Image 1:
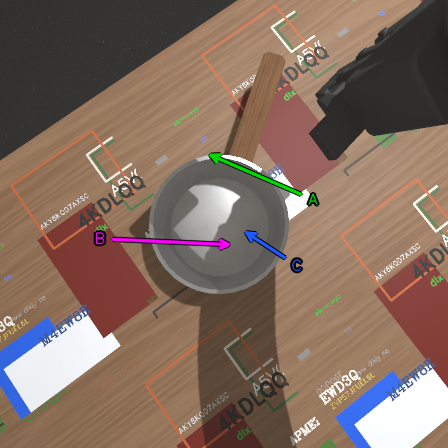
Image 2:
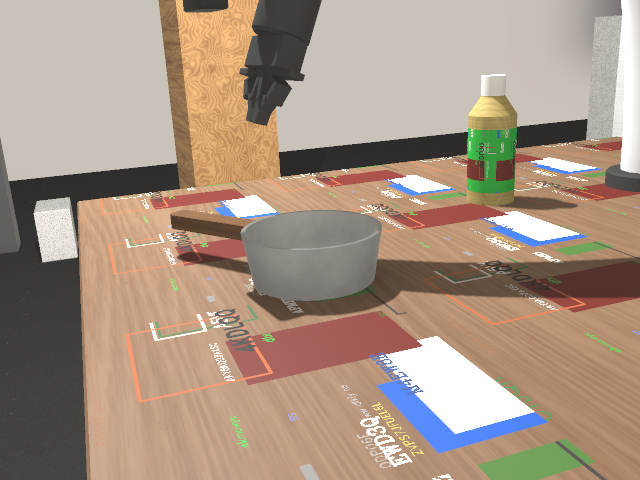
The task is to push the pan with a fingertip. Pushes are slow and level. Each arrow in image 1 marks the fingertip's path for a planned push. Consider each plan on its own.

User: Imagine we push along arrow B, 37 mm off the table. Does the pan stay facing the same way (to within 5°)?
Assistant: No.

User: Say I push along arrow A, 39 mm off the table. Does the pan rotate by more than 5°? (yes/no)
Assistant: yes
